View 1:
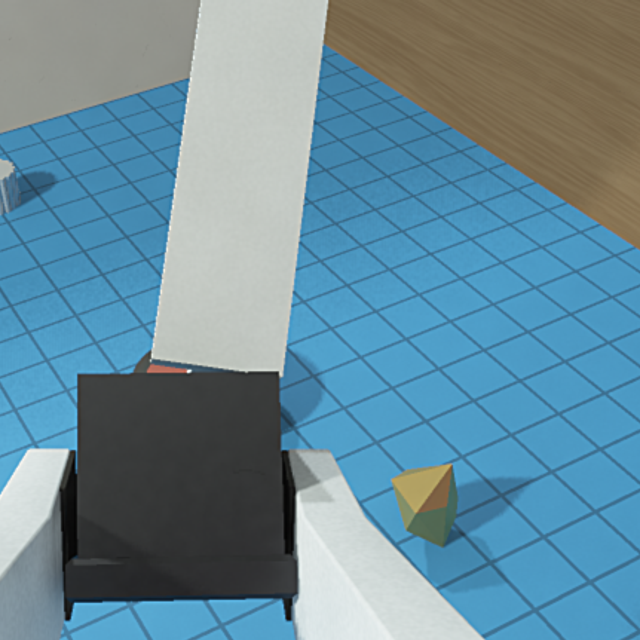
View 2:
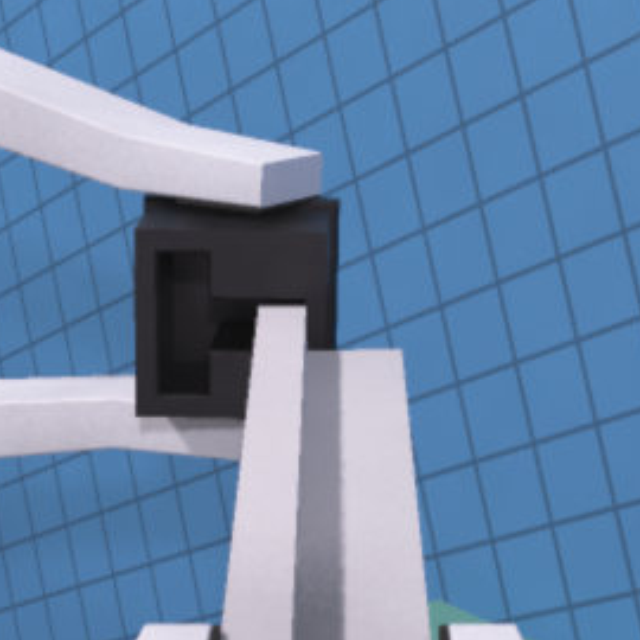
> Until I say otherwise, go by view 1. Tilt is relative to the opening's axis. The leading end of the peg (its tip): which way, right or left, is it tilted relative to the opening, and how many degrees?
Left, 8°

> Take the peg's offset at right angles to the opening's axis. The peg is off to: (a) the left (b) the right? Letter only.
b

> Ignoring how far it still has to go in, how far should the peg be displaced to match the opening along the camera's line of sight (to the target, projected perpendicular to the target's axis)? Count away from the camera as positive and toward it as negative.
-15.0 mm
